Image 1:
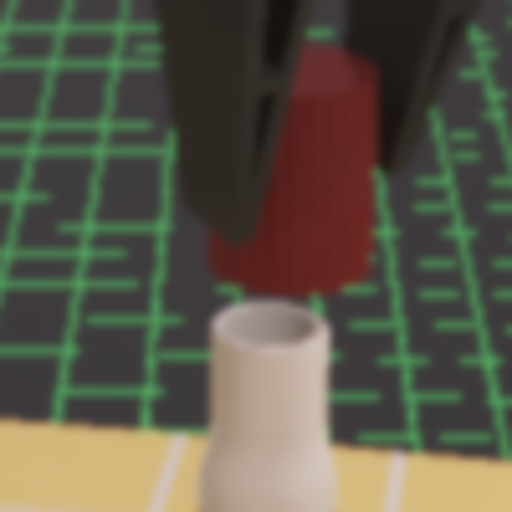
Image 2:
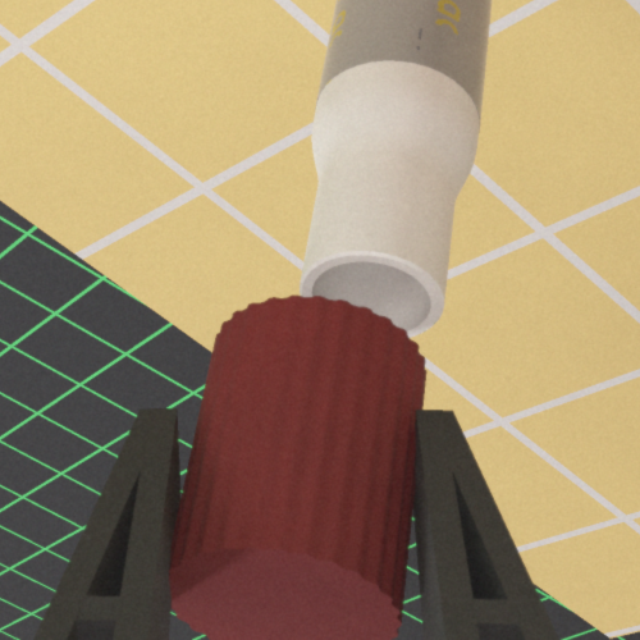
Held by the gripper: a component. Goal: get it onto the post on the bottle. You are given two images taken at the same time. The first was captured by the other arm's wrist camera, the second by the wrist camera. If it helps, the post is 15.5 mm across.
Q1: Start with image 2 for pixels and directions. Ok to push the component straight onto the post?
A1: No. Shift the component 4.3 mm to the right and 1.8 mm nearer to the camera. Then slide it straight on.
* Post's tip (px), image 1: [270, 326]
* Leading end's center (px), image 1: [289, 263]
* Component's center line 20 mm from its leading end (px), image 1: [291, 124]
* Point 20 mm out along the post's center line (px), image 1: [272, 188]
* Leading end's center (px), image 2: [319, 361]
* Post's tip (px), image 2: [371, 299]
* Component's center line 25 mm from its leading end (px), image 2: [285, 580]
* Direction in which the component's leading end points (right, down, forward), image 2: [0.16, -0.73, 0.67]
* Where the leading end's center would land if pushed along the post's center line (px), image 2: [329, 303]
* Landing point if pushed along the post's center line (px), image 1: [288, 314]

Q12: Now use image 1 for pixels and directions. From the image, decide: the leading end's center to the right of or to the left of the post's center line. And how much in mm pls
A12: Right, 2.4 mm

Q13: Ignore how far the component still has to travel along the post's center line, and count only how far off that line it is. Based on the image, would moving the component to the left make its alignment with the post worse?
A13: No
